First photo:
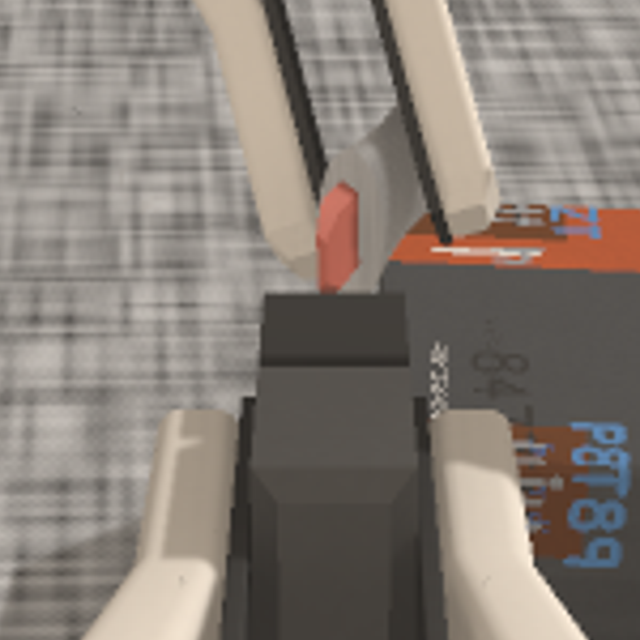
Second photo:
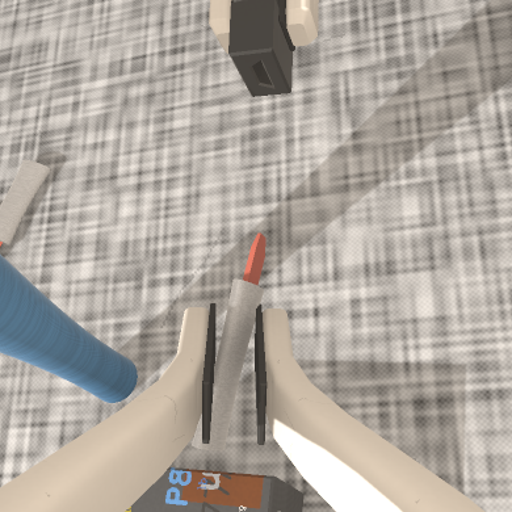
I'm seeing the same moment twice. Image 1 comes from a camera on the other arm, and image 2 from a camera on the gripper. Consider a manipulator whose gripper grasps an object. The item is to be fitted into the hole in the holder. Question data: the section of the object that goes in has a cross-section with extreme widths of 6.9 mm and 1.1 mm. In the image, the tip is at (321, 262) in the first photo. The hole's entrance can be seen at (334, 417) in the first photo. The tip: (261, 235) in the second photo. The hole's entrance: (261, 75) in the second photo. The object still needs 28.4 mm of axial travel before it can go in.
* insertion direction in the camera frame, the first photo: [0.00, 0.39, -0.92]
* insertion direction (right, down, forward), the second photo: [0.04, -0.98, 0.20]
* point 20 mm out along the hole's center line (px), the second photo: (257, 184)
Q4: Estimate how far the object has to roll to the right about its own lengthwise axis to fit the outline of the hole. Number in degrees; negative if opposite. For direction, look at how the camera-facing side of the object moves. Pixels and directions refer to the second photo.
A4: -2
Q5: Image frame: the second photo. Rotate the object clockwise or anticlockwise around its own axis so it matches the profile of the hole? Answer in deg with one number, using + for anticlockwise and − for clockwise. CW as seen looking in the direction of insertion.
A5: 2
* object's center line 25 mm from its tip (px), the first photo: (398, 172)
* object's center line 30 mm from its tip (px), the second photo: (217, 411)
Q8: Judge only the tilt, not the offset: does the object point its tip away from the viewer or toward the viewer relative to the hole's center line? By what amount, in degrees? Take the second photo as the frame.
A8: toward, 7°
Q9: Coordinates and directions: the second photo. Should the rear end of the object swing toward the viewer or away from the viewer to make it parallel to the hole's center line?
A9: toward
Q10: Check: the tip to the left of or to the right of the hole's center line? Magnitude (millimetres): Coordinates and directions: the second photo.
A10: right, 1.1 mm
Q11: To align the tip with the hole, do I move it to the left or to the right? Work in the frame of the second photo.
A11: left
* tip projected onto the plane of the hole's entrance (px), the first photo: (319, 436)
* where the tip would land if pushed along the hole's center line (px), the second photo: (267, 78)
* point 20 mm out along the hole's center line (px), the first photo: (334, 290)
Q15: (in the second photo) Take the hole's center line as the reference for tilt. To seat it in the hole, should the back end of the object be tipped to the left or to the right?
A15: right
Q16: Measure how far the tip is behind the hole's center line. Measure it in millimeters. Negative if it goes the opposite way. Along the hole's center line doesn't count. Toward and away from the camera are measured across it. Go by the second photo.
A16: 0.9
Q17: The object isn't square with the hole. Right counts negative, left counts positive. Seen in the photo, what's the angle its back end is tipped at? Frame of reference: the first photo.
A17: -13°
